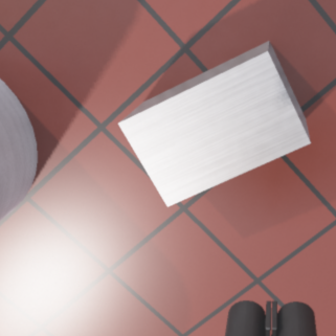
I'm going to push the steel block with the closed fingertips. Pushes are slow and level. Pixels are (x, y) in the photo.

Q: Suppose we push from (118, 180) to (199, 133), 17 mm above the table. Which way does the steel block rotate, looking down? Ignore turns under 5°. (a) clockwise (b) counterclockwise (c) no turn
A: c
